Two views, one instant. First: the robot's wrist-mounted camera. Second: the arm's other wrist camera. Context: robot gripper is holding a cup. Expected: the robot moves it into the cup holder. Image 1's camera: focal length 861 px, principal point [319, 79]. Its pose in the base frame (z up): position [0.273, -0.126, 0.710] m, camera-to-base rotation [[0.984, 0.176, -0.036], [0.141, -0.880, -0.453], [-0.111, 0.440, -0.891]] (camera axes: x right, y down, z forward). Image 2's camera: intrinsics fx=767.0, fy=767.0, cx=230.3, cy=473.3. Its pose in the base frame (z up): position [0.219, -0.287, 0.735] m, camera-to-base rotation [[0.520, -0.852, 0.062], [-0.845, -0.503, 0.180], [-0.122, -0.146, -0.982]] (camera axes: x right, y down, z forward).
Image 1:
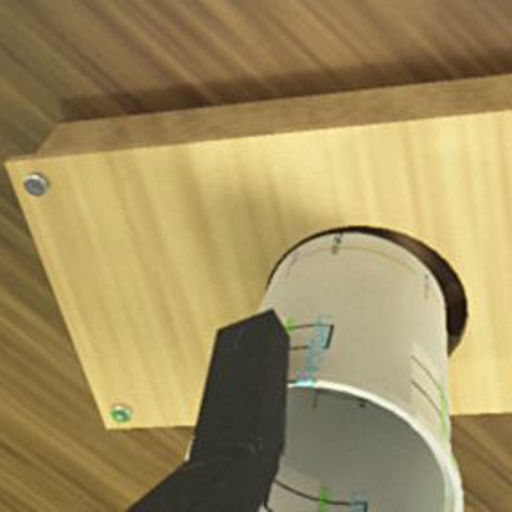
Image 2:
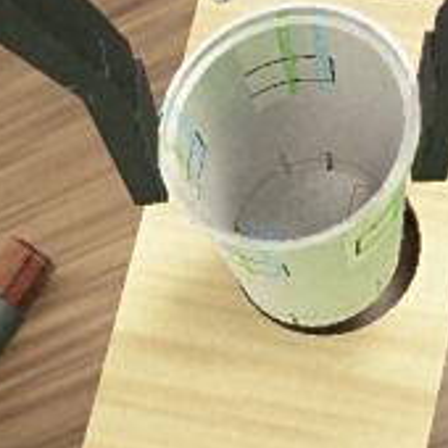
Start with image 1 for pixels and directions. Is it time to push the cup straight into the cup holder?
Not yet. Swing the cup's back end 3 degrees to the right and 5 degrees further from the camera, pivoting on its leading end. Move the cup 2.1 mm to the right. Then slide it straight in.
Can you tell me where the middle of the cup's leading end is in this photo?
[355, 311]
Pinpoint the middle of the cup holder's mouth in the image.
[365, 309]
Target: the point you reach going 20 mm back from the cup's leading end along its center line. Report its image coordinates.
[342, 376]
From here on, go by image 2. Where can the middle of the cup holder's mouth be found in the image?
[325, 245]
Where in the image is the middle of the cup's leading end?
[316, 246]
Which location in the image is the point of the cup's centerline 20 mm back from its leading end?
[305, 203]
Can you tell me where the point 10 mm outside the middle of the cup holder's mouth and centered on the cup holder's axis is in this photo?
[325, 224]
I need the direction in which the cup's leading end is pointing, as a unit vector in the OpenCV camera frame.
[0.22, 0.14, 0.97]
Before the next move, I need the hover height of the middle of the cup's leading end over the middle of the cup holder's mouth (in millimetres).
2.3
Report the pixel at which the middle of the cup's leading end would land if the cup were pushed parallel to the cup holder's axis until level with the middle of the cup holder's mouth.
[316, 251]
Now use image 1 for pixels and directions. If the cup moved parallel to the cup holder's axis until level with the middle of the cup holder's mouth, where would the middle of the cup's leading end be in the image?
[356, 303]
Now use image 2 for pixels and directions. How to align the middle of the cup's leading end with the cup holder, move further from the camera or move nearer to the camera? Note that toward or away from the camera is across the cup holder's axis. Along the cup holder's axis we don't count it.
further
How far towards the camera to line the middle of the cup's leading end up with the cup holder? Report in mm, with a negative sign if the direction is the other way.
-1.3
